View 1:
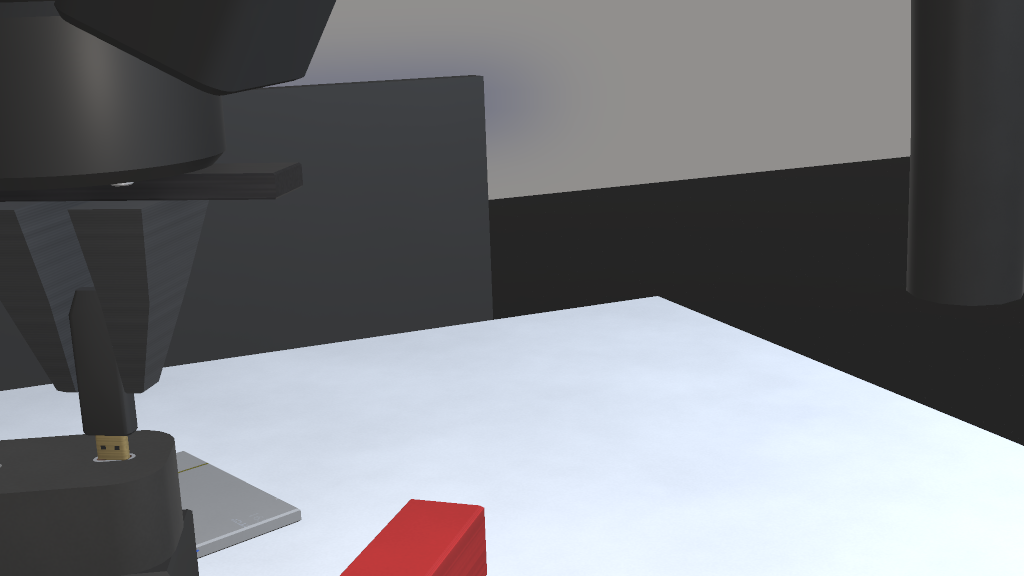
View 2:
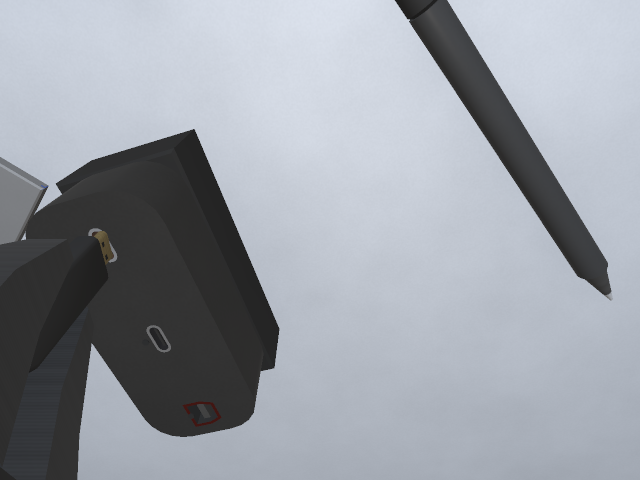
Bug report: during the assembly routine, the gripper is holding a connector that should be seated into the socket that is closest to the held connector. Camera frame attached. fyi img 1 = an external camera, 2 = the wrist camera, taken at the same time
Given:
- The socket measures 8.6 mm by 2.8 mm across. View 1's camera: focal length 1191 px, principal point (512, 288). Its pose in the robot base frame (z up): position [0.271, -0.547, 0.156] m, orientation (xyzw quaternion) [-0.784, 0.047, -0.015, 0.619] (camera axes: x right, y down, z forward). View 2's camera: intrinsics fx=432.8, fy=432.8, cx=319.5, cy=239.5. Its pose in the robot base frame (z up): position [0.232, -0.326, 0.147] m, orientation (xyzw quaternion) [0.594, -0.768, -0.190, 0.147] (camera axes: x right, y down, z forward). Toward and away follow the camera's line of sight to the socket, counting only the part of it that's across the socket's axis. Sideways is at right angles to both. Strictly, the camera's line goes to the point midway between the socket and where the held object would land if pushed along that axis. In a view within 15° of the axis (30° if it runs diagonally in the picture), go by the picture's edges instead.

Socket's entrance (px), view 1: (114, 457)
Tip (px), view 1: (114, 458)
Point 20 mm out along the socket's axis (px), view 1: (105, 381)
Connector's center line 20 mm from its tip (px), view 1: (104, 382)
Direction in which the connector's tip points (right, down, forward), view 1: [0.03, 0.97, 0.23]
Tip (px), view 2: (105, 244)
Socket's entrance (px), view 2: (103, 245)
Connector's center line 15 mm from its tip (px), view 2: (76, 276)
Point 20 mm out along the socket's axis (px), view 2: (62, 289)
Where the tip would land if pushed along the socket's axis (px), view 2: (105, 244)
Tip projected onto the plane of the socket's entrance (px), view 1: (114, 459)
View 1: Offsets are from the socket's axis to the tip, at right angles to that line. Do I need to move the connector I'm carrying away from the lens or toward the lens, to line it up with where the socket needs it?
I need to move it away from the lens.
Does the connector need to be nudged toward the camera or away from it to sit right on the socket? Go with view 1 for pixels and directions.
Away from it
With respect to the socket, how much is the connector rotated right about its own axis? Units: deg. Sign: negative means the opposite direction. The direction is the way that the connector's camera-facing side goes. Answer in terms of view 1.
-16
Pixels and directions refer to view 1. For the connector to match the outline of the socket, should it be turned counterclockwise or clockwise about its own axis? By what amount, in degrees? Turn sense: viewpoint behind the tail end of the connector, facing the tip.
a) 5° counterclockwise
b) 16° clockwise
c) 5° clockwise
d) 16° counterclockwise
d
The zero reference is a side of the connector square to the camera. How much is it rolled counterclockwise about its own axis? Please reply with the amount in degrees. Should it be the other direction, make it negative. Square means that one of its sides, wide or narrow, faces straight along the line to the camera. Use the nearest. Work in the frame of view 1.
-29
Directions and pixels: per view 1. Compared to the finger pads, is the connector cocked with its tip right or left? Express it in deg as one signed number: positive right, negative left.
0
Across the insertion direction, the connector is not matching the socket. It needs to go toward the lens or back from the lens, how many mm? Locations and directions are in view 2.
Back from the lens, 0.8 mm.
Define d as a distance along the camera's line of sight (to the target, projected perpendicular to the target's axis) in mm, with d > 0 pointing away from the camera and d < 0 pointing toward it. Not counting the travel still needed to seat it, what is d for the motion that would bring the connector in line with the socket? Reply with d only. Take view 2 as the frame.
0.8
